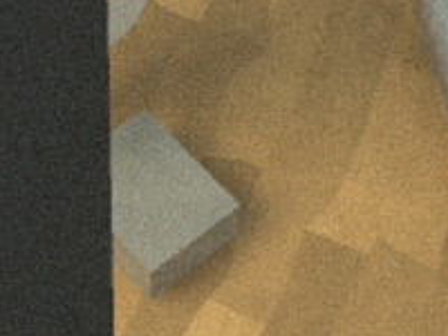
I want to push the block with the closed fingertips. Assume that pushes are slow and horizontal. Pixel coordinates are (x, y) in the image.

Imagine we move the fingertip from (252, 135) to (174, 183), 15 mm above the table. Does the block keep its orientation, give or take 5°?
Yes.
